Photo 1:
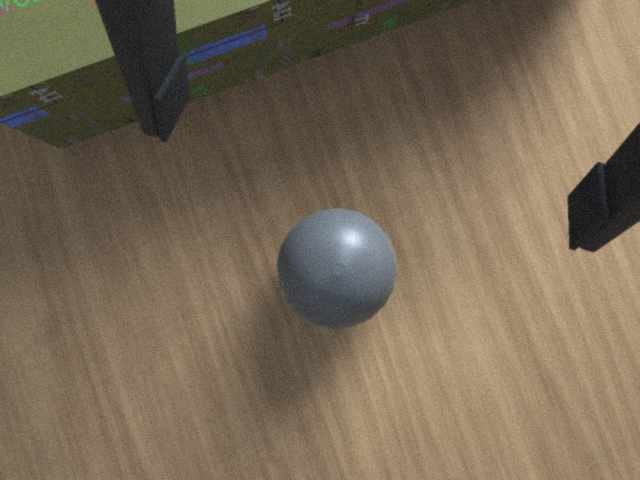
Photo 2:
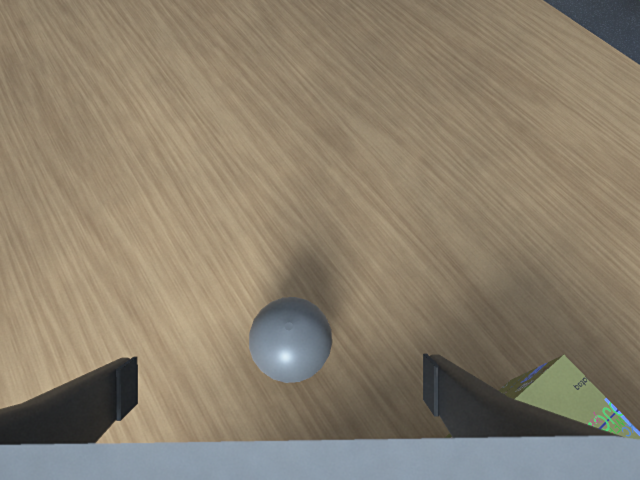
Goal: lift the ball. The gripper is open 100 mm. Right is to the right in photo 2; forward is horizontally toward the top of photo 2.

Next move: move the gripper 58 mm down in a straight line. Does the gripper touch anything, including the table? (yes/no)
yes
